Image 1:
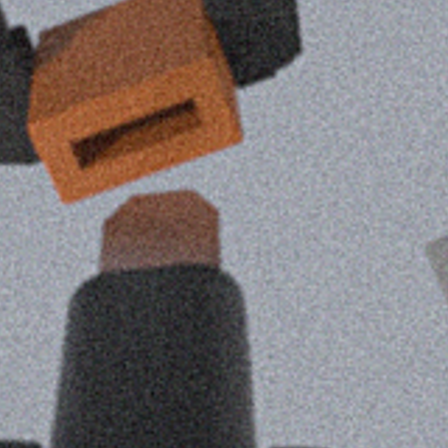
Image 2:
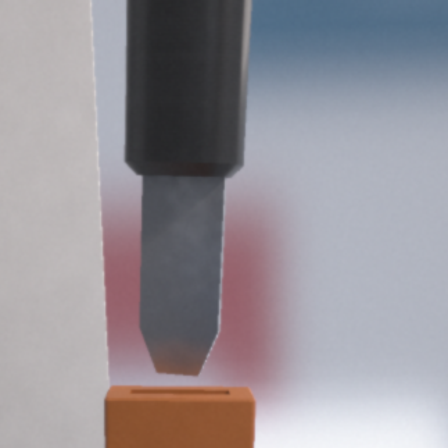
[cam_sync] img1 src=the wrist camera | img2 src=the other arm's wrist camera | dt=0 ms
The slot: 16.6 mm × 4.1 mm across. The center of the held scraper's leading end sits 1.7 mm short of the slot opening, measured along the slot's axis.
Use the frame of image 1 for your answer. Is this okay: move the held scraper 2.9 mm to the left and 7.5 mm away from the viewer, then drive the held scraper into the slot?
No. That move goes the wrong way. Tilt the held scraper's back end 2° to the right and 2° away from the viewer, pivoting on its tip. Twist it 14° anticlockwise, as seen from its back end. Move the held scraper 2.9 mm to the left and 7.5 mm toward the viewer. Then push it straight in.
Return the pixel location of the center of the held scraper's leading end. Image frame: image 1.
(162, 194)
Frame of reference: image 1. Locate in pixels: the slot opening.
(136, 134)
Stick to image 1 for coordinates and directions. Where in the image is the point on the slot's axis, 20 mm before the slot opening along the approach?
(138, 207)
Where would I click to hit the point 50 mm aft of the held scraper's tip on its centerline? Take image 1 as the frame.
(156, 399)
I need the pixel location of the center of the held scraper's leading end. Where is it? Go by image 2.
(177, 374)
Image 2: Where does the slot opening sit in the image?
(179, 391)
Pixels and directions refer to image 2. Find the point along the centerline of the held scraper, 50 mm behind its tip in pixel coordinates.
(187, 68)
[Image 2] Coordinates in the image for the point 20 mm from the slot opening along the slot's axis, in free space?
(181, 270)
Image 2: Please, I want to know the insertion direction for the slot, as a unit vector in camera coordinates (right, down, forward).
[-0.01, 0.98, 0.21]
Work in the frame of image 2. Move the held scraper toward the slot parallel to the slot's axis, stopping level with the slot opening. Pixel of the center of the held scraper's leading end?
(177, 383)
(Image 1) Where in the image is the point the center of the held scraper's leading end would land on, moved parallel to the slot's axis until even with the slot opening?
(162, 188)
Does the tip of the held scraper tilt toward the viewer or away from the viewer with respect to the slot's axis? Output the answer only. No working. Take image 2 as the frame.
Away
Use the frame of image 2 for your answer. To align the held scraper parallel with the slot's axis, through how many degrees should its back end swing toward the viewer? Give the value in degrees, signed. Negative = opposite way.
-3
